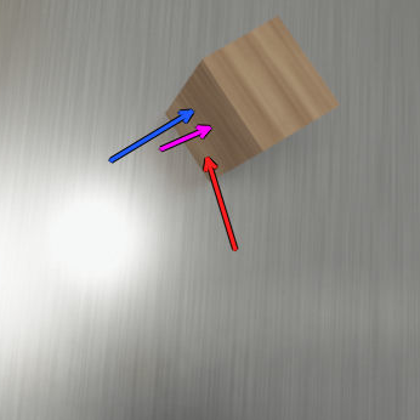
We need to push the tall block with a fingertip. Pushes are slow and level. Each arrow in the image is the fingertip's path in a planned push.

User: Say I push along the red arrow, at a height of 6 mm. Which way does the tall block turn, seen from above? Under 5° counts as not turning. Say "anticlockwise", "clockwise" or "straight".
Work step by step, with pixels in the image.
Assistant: The push goes from (235, 248) to (207, 159).
In the image, it goes mostly up.
The center of mass is at (239, 109). Projected to the push's height, it's at (219, 127).
The push's line passes left of the center of mass.
Pushing up, left of the center of mass, turns it clockwise.
Answer: clockwise
